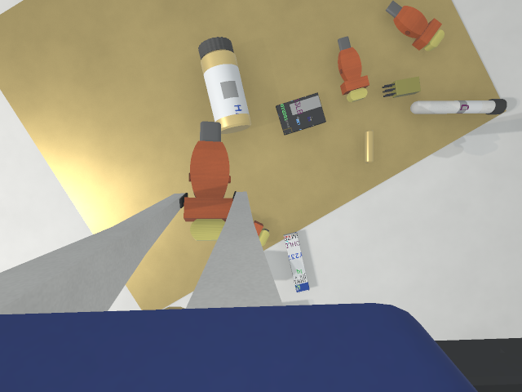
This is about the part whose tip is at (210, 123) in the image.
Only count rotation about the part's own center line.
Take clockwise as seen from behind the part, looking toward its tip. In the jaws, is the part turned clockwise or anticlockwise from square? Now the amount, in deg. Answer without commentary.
10 deg clockwise
